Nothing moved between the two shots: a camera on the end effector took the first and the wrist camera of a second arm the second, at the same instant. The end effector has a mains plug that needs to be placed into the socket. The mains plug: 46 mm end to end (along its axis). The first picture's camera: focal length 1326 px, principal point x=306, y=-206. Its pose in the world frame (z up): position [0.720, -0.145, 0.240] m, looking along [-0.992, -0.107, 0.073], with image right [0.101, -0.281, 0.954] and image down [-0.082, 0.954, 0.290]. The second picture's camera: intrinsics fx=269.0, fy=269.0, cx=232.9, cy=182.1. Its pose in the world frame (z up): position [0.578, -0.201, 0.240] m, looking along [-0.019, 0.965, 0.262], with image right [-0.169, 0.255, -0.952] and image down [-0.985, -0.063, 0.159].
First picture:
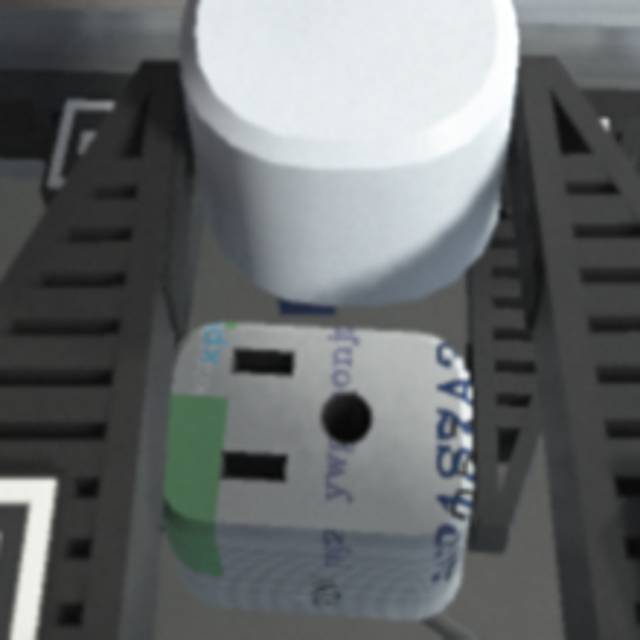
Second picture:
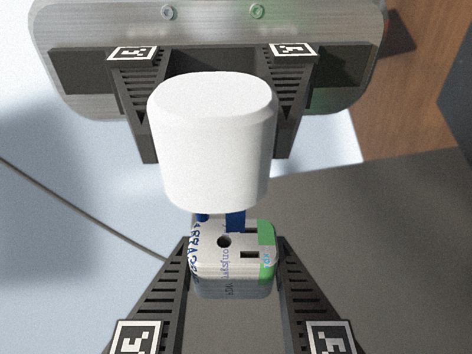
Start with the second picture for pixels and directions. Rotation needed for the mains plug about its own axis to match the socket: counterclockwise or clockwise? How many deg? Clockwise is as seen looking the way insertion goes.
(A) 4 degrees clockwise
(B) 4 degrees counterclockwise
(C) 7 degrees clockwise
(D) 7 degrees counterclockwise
A
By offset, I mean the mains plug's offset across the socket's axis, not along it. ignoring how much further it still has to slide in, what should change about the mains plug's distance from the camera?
make it farther
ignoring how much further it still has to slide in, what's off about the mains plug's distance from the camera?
it's too close
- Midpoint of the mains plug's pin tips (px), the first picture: x=353, y=256
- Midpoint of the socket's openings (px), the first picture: x=299, y=415
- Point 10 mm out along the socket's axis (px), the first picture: x=296, y=382
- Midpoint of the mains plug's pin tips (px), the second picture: x=219, y=217
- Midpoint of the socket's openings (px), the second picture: x=237, y=241
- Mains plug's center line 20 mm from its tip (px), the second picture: x=217, y=173
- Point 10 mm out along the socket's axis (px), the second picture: x=237, y=227
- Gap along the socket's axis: 25.9 mm
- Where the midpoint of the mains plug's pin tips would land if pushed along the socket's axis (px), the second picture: x=221, y=258
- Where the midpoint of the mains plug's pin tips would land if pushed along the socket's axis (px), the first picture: x=355, y=352
